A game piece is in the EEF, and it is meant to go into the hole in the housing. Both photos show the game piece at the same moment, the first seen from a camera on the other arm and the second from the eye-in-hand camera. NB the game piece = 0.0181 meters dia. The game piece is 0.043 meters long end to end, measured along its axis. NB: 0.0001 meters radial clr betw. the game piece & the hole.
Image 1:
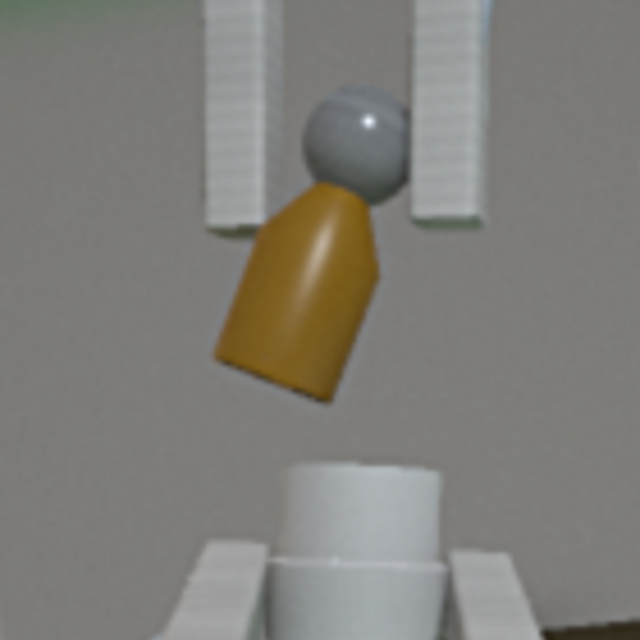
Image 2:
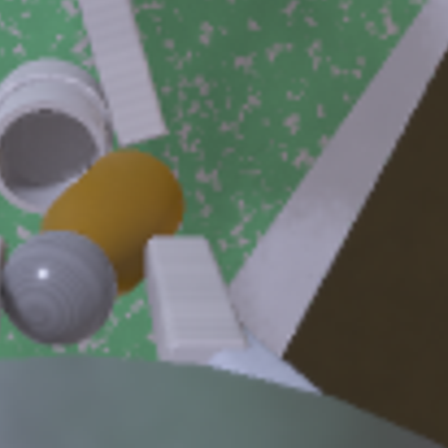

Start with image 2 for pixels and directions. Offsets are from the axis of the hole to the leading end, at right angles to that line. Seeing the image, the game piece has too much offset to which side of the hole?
The right
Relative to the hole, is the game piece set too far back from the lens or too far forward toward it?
Too far back from the lens, 3 mm.
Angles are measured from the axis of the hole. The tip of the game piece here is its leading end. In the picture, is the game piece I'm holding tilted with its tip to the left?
No
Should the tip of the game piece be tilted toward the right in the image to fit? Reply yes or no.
no
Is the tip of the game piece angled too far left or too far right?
Too far right
